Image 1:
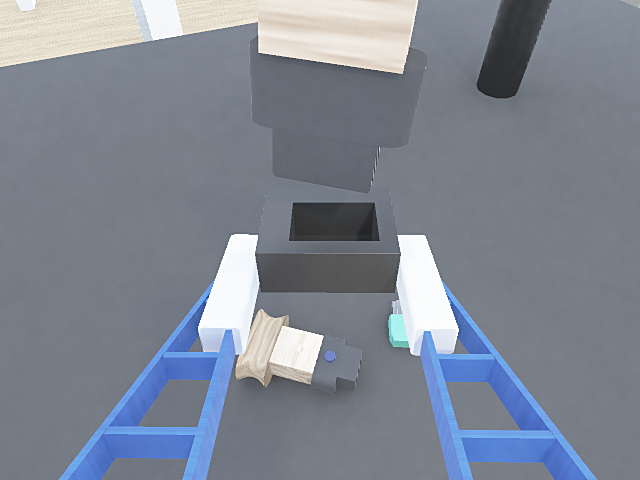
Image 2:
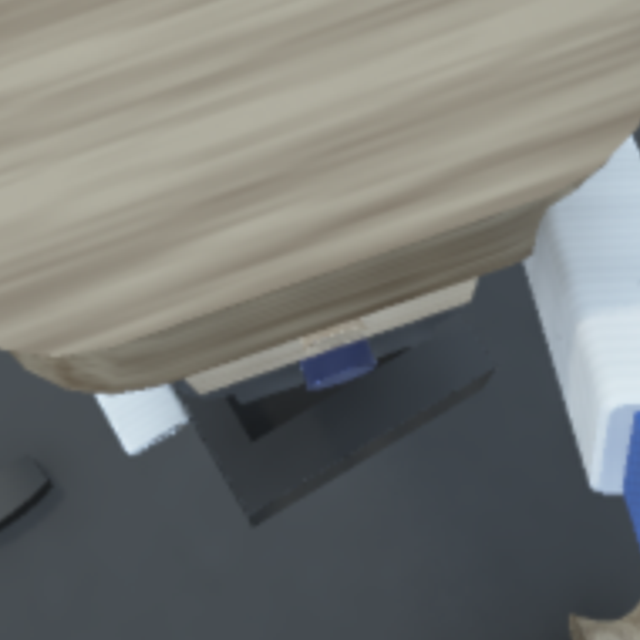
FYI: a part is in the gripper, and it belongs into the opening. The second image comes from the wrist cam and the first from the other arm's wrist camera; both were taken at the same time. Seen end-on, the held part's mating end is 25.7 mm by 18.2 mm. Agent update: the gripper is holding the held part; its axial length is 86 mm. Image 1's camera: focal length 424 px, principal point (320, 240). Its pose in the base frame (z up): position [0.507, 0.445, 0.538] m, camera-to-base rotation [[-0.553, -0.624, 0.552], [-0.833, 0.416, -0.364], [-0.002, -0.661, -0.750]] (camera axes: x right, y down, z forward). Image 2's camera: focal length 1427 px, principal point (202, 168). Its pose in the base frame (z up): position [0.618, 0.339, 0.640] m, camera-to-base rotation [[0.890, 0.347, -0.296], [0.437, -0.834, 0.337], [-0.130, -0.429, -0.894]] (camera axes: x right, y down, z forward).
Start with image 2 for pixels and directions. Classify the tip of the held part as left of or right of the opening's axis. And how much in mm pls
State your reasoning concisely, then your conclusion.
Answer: Tip at (313, 307), opening at (297, 340)
Gap along the axis ≈ 17.7 mm
Pushed straight in, it lands at (311, 338)
Its miss has a component of 14.7 px right
Scale that way ≈ 7.05 px/mm
Offset = 14.7 / 7.05 = 2.1 mm
=> right, 2.1 mm
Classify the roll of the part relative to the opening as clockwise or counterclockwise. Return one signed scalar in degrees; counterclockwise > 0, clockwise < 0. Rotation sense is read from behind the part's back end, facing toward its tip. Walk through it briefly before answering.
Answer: Across its tip, its midline runs from (224, 337) to (401, 276)
Matched to the opening, that would run from (233, 355) to (392, 259)
So it's rolled about 12° clockwise
=> -12
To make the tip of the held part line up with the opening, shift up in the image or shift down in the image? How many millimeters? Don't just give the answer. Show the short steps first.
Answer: Tip at (313, 307), opening at (297, 340)
Gap along the axis ≈ 17.7 mm
Pushed straight in, it lands at (311, 338)
Its miss has a component of 1.3 px up in the image
Scale that way ≈ 6.9 px/mm
Offset = 1.3 / 6.9 = 0.2 mm
=> down, 0.2 mm
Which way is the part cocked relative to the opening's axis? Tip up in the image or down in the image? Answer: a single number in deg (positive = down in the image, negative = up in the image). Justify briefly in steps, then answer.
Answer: Tip at (313, 307)
50 mm back along its center line: (291, 213)
If it were straight, that would be at (318, 179)
The difference has a component of 32.8 px down in the image
At about 9.72 px/mm, that's 32.8 / 9.72 = 3.4 mm
Its back end leans asin(3.4 / 50) = 4° that way, so its tip points up in the image
=> -4
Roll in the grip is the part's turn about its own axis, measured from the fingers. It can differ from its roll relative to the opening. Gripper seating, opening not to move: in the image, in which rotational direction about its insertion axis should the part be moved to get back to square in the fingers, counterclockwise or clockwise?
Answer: Clockwise
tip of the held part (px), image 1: (327, 168)
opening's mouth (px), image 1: (333, 220)
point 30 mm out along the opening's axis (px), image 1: (335, 128)
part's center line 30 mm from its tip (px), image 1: (338, 54)
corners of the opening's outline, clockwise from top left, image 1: (292, 202), (374, 202), (379, 241), (288, 241)
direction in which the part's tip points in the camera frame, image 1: [-0.07, 0.76, 0.64]
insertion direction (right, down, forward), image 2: [0.06, 0.34, 0.94]
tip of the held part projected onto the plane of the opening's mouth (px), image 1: (327, 218)
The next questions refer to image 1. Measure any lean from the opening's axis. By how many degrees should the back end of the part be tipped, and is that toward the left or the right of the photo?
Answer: 5°, toward the left.
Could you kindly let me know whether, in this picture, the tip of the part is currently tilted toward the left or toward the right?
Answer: The tip is tilted toward the left.
